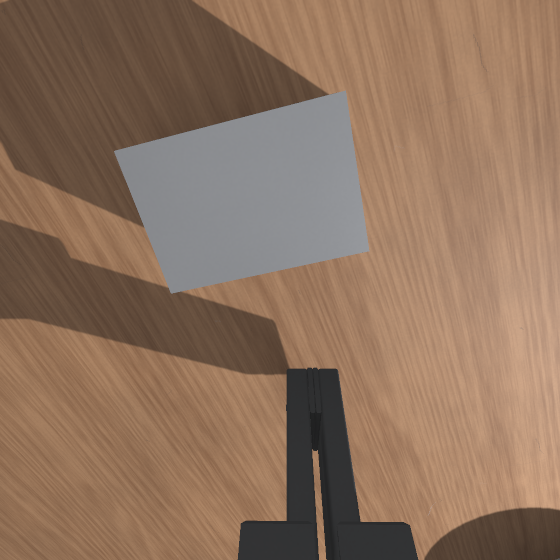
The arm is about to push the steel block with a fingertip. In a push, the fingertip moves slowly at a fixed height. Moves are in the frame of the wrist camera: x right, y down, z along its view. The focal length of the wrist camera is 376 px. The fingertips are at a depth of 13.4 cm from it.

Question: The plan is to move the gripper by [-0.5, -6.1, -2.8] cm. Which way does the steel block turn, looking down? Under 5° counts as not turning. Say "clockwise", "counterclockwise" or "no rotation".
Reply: counterclockwise
